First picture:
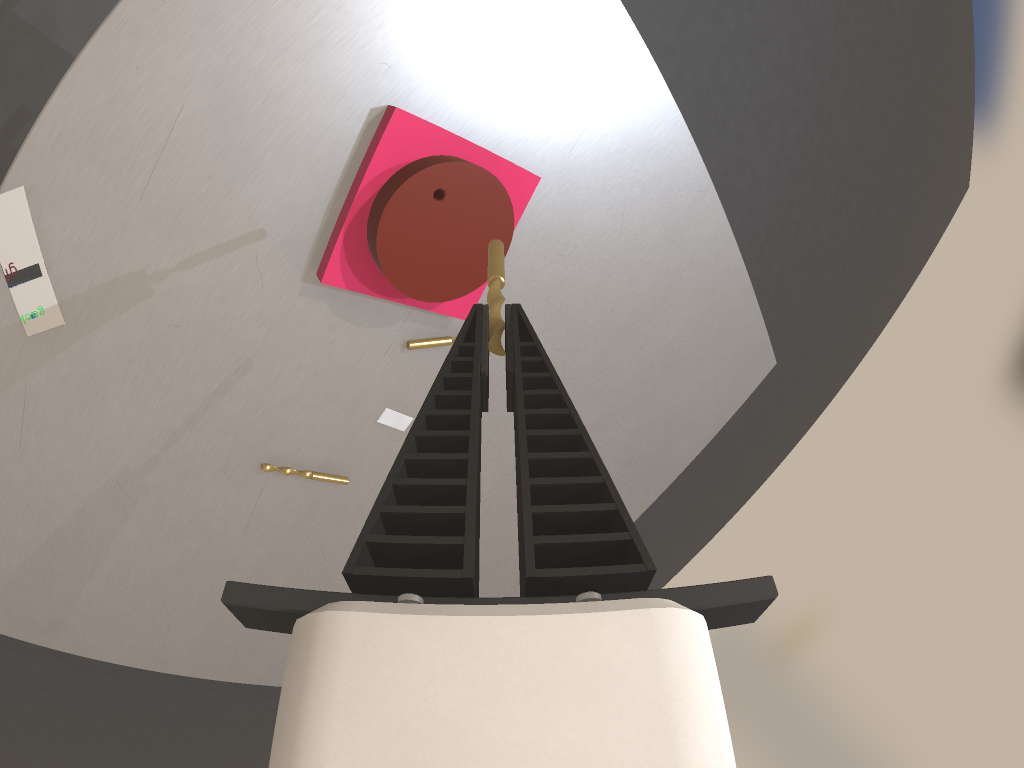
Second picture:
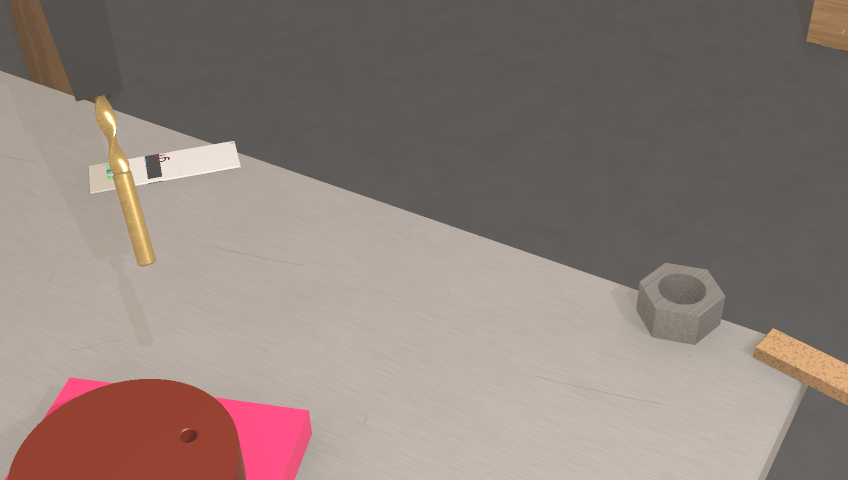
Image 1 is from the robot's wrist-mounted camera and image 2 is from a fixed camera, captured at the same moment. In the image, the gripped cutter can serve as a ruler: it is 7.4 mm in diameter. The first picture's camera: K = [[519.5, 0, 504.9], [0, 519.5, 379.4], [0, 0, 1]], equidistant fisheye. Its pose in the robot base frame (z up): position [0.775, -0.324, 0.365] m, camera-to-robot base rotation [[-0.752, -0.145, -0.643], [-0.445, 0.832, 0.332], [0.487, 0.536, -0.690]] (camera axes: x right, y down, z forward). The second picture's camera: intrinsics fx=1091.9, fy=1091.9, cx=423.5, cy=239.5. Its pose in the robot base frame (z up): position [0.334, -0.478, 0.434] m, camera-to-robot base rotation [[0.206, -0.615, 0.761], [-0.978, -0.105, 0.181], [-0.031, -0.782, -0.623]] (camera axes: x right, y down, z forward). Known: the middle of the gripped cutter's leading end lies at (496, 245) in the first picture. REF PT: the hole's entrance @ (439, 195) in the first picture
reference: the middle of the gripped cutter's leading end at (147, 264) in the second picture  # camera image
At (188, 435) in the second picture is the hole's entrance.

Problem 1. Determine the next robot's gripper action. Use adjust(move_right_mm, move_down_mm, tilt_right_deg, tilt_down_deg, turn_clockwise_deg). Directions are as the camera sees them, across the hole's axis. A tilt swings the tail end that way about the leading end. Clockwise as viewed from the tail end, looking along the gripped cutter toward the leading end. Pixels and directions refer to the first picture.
adjust(8.7, 0.3, 28, -2, 0)
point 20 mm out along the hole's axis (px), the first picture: (452, 203)
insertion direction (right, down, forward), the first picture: [-0.49, -0.54, 0.69]
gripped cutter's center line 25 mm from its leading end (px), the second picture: (130, 203)
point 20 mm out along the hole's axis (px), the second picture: (180, 403)
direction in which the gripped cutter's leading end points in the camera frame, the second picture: [0.22, 0.95, 0.21]
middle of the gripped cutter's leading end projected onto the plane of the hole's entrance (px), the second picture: (186, 421)
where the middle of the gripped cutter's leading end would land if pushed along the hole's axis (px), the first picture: (426, 197)
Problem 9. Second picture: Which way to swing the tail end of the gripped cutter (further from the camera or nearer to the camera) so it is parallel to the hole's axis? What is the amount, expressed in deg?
28.2 degrees nearer
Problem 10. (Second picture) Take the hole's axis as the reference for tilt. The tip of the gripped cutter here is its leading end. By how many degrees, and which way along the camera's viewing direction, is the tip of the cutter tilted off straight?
28.2° toward the camera
